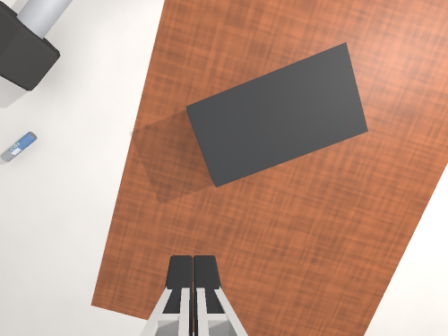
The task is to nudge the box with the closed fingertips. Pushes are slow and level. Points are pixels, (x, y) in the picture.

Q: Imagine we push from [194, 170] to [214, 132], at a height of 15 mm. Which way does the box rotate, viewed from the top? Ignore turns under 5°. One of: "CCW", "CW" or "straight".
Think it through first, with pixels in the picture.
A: In the picture, it goes mostly up.
The center of mass is at [268, 121].
The push's line passes left of the center of mass.
Pushing up, left of the center of mass, turns it clockwise.
Answer: CW
